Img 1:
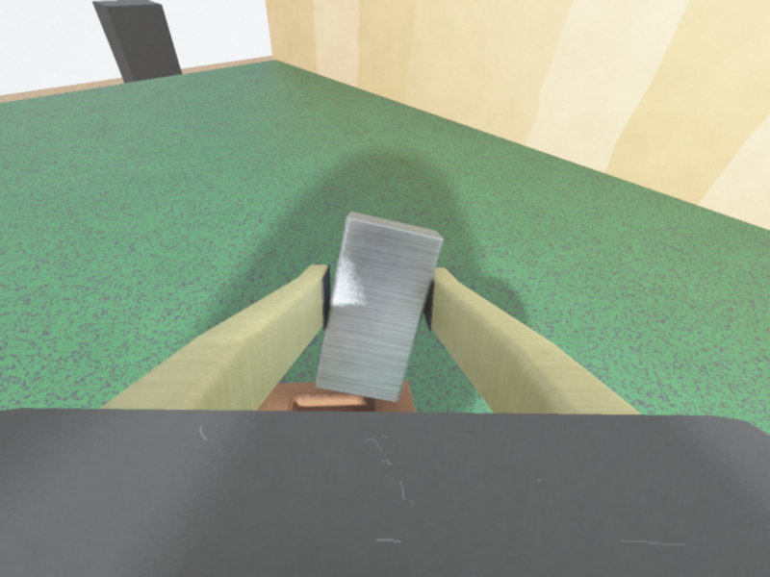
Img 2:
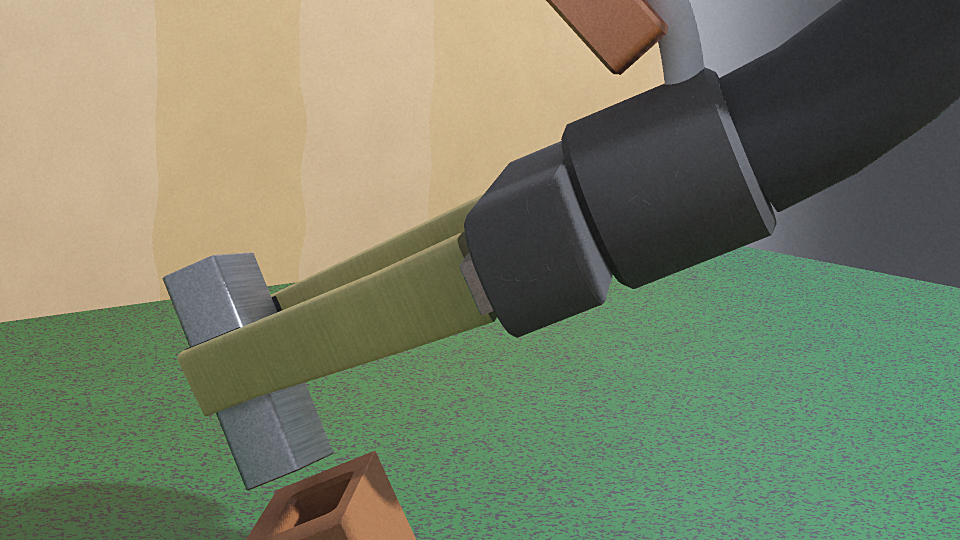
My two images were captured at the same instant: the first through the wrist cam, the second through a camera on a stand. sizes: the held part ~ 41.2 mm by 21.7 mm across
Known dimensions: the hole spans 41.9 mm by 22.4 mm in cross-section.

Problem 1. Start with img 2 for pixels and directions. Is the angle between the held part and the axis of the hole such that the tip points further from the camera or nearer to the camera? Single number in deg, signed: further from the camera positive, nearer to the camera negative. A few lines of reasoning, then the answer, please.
If it were straight, the held part would be seen about 78° from end-on
It's seen about 89° from end-on
Its rear end leans 89 - 78 = 11° further from the camera, so its tip points nearer to the camera
Final answer: -11
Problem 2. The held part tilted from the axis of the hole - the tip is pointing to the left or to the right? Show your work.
Tip at (291, 471)
50 mm back along its center line: (240, 343)
If it were straight, that would be at (232, 347)
The difference has a component of 8.3 px to the right
At about 2.82 px/mm, that's 8.3 / 2.82 = 2.9 mm
Its rear end leans asin(2.9 / 50) = 3° that way, so its tip points to the left
Final answer: left
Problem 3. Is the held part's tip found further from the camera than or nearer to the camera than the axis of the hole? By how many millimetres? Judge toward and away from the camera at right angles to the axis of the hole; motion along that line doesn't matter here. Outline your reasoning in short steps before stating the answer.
Img 2: tip at (291, 471), hole at (312, 502)
Img 1: tip at (357, 382), hole at (334, 408)
Let g be the gap along the axis, d the offset away from img 2's camera, and s the offset to the right in img 2
s ≈ -2.1 mm
In img 2 it looks 13.1 mm out along the axis: 0.97 g + 0.23 d = 13.1
In img 1 it looks 11.7 mm across the axis (right is positive): 0.97 d + 0.24 s = 11.7
Solving: g = 10.5 mm, d = 12.6 mm
Final answer: further, 12.6 mm
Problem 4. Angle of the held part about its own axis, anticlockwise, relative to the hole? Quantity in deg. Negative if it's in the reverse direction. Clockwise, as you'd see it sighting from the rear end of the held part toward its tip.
-4
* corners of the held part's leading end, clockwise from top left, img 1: (320, 364), (395, 378), (397, 402), (314, 387)
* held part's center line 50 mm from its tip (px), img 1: (379, 290)
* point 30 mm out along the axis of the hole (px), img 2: (276, 426)
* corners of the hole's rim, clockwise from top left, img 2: (295, 494), (350, 472), (330, 510), (271, 534)
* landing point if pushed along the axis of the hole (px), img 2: (303, 497)
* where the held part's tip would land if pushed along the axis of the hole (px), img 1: (357, 400)
